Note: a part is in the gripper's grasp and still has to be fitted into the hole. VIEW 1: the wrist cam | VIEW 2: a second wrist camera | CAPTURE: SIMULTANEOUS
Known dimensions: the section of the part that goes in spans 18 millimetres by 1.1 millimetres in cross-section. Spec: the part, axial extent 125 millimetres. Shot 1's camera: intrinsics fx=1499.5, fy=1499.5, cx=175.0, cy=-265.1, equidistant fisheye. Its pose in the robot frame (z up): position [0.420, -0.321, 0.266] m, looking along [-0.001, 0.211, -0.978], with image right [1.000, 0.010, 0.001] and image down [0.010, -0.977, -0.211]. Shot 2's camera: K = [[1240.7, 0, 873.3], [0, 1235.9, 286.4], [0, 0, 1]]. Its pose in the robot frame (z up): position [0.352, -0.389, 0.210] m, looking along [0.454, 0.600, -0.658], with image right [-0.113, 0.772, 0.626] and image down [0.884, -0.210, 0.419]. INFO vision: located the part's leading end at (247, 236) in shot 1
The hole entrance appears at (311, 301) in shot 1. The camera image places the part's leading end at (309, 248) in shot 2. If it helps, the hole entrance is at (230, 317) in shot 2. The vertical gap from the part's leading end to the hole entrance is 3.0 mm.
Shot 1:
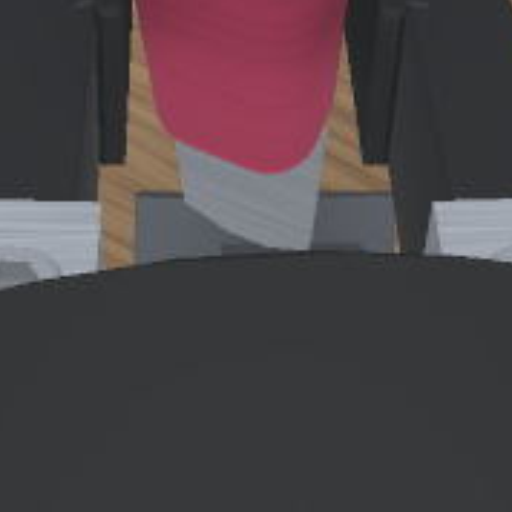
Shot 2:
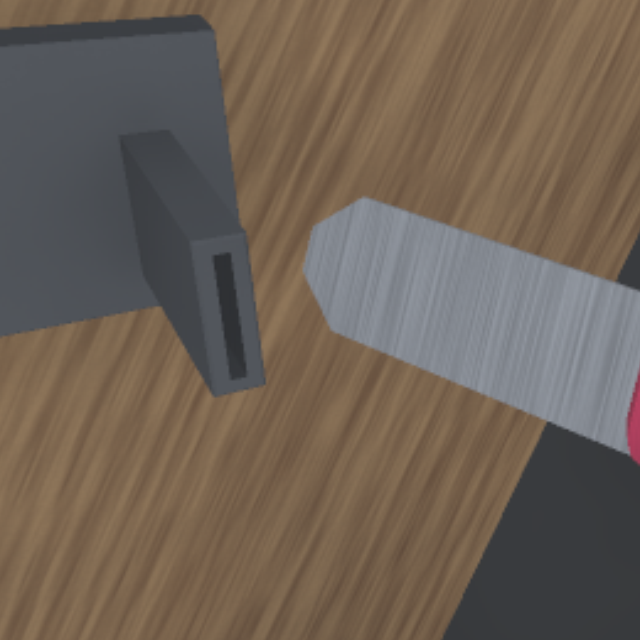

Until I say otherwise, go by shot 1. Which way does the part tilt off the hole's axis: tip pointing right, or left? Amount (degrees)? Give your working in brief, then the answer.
Tip at (247, 236)
50 mm back along its center line: (245, 129)
If it were straight, that would be at (270, 292)
The difference has a component of 22.8 px left
At about 9.19 px/mm, that's 22.8 / 9.19 = 2.5 mm
Its rear end leans asin(2.5 / 50) = 3° that way, so its tip points right
=> 3° right

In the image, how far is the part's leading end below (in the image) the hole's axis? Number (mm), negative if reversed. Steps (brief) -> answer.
Tip at (247, 236), hole at (311, 301)
Gap along the axis ≈ 3.0 mm
Pushed straight in, it lands at (246, 234)
Its miss has a component of 68.1 px toward the top of the picture
Scale that way ≈ 6.79 px/mm
Offset = 68.1 / 6.79 = 10.0 mm
=> -10.0

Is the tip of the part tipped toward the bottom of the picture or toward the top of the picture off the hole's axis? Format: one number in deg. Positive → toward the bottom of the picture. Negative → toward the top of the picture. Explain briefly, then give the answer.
Tip at (247, 236)
50 mm back along its center line: (245, 129)
If it were straight, that would be at (270, 292)
The difference has a component of 160.3 px toward the top of the picture
At about 9.0 px/mm, that's 160.3 / 9.0 = 17.8 mm
Its rear end leans asin(17.8 / 50) = 21° that way, so its tip points toward the bottom of the picture
=> 21

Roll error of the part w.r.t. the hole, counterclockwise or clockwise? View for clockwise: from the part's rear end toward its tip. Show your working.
Across its tip, its midline runs from (227, 228) to (267, 244)
Matched to the hole, that would run from (226, 237) to (269, 236)
So it's rolled about 23° clockwise
=> Clockwise

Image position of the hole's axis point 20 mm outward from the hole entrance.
(325, 326)

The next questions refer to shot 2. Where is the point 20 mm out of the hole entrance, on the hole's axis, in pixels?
(277, 388)

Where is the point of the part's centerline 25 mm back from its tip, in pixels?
(444, 300)

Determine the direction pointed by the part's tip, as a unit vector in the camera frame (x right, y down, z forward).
[-0.86, -0.27, 0.42]

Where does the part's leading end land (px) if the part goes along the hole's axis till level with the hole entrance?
(302, 240)

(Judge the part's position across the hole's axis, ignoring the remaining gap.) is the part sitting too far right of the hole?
yes

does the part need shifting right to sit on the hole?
no

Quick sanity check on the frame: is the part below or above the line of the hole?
Above

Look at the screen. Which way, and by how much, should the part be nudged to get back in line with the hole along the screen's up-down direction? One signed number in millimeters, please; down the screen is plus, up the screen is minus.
+7.9 mm
